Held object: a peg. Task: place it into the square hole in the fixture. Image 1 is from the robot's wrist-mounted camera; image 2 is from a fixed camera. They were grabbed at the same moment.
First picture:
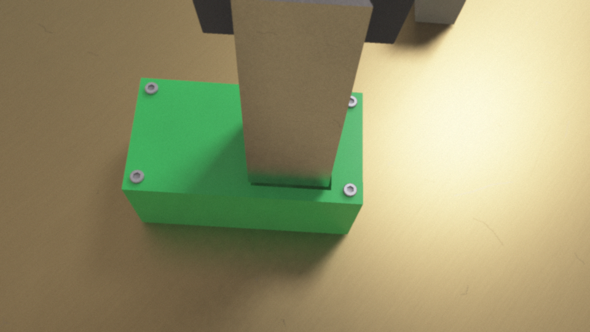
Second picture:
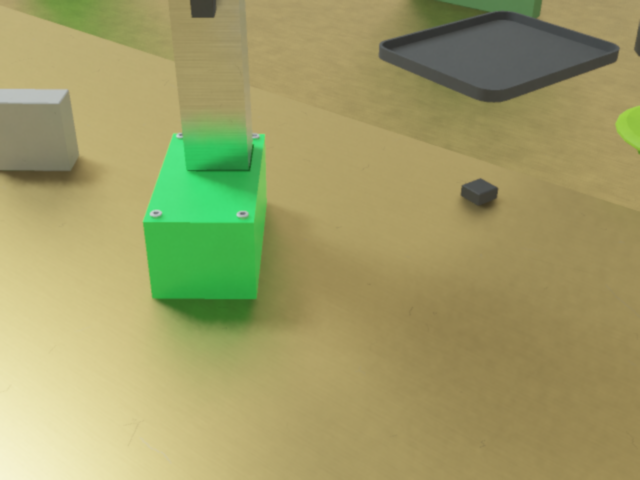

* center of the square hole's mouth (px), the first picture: [292, 151]
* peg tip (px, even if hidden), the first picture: [290, 149]
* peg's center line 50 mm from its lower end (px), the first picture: [294, 86]
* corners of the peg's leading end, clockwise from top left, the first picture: [256, 115], [326, 119], [325, 184], [251, 180]
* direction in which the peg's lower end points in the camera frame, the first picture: [-0.03, 0.40, 0.91]
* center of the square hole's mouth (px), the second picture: [221, 157]
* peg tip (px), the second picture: [220, 157]
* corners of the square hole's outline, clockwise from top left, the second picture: [194, 143], [254, 144], [250, 171], [186, 171]
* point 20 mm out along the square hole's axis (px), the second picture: [219, 122]
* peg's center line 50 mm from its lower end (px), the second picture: [213, 68]
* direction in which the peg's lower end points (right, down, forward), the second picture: [0.00, 0.83, 0.55]
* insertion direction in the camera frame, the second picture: [-0.01, 0.85, 0.53]
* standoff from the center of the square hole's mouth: 0.7 mm
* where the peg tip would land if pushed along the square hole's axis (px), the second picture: [220, 158]
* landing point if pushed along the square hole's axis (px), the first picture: [290, 150]
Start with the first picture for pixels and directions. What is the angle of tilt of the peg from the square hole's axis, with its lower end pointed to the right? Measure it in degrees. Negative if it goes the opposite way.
1
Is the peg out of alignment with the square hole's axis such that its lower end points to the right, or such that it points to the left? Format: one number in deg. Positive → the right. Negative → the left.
1
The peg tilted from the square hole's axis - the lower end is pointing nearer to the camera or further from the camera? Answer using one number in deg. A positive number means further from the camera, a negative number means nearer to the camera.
-1
